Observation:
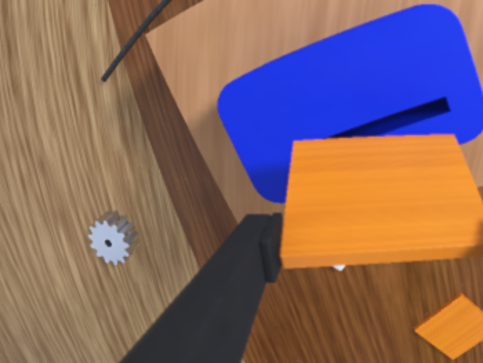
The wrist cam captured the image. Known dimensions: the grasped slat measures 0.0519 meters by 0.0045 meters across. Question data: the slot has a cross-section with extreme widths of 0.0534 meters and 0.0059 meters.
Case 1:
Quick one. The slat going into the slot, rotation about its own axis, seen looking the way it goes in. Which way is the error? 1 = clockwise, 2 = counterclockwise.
1

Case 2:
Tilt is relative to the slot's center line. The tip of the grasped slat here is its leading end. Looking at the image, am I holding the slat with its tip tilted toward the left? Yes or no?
Yes

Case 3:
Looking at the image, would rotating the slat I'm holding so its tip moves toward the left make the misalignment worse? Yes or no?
Yes

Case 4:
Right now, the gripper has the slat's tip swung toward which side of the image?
Left

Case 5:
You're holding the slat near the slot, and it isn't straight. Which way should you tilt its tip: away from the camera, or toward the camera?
away

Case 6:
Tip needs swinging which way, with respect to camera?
Away from the camera.
